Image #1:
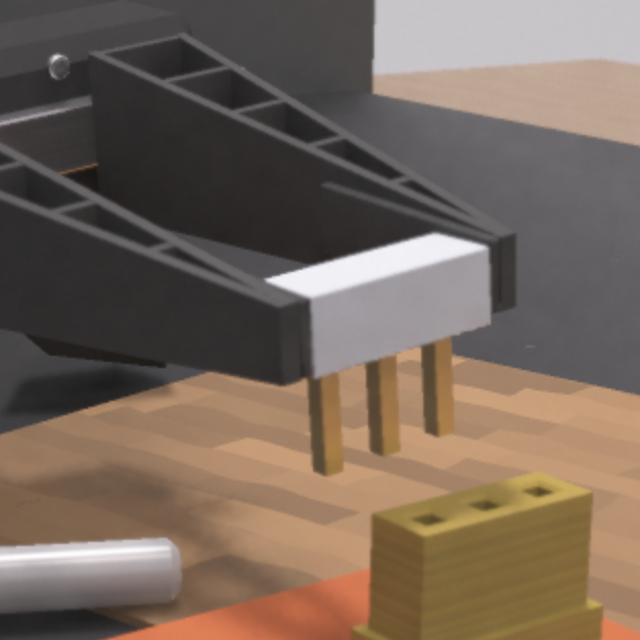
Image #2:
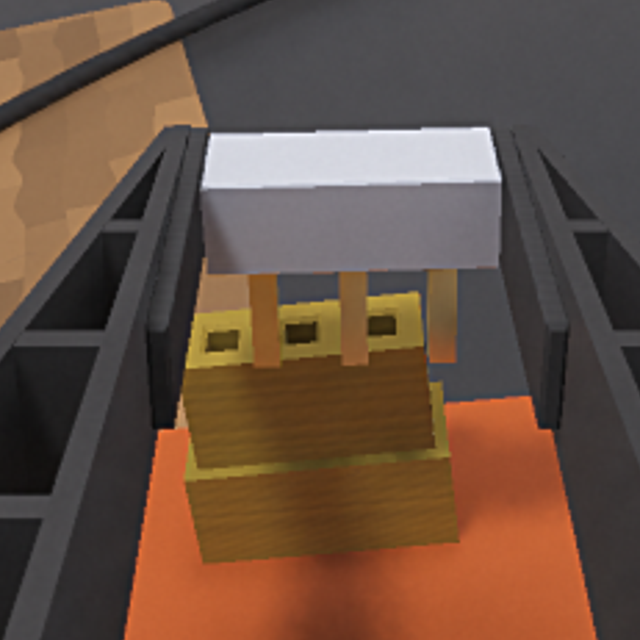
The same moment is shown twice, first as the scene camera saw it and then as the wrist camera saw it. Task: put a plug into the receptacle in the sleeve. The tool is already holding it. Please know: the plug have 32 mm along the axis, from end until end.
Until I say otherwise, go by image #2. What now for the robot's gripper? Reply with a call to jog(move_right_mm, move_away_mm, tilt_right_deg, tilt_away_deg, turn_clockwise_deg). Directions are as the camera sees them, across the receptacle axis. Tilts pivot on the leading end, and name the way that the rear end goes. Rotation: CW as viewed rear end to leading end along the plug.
jog(-7.2, 15.7, -5, 1, 0)
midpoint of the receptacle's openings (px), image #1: x=484, y=502
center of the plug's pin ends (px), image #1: x=385, y=451
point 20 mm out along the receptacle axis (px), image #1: x=489, y=383
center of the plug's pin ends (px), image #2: x=354, y=356
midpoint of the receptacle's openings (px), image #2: x=300, y=330
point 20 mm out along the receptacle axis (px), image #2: x=281, y=219
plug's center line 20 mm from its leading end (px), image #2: x=351, y=235
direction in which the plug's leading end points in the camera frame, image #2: [0.03, 0.90, 0.43]
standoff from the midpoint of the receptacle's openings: 6.3 mm
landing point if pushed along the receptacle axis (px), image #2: x=359, y=391
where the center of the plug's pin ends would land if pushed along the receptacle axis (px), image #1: x=383, y=487
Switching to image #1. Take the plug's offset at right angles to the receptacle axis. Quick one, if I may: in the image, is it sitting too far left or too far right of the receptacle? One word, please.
left
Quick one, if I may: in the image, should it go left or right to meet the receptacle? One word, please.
right
